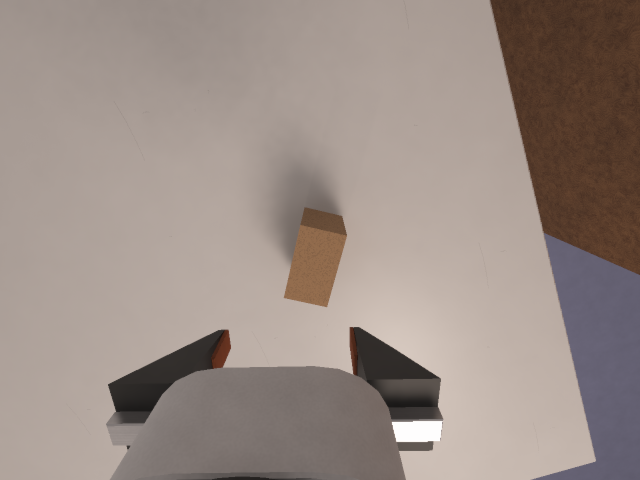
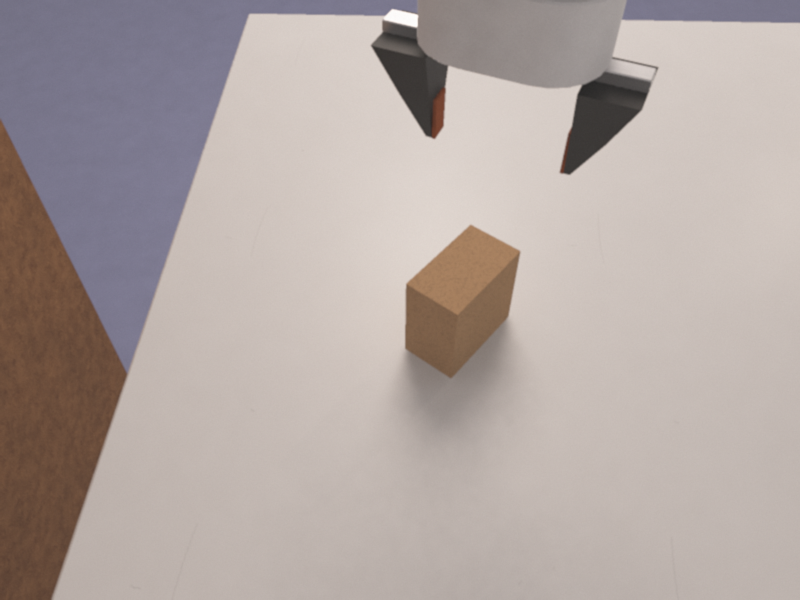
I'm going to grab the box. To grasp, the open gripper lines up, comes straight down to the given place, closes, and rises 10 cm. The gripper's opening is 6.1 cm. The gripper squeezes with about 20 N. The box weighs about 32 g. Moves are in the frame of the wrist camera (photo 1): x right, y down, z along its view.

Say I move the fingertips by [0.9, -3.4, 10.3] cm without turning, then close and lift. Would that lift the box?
Yes

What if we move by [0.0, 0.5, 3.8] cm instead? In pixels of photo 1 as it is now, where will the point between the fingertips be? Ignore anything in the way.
[295, 326]

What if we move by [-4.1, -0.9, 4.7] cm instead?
[235, 301]
